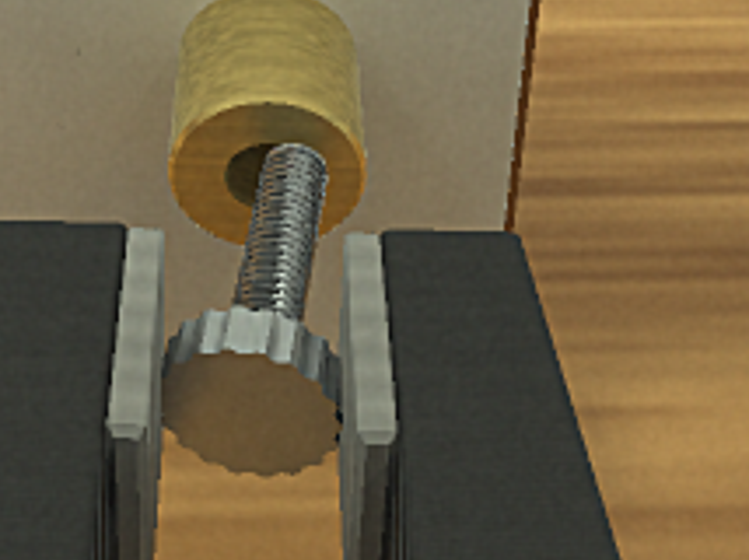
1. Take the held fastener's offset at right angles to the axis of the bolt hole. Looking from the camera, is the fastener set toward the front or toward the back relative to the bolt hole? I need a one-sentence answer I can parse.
It is set toward the front.
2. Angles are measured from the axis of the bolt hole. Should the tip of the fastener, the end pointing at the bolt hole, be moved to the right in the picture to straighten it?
No
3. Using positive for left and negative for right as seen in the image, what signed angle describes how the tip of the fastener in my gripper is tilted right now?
-9°
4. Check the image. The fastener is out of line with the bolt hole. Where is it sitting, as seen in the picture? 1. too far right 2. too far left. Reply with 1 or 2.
1
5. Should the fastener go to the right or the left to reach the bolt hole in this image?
The left
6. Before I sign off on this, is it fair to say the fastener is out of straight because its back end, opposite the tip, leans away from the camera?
Yes
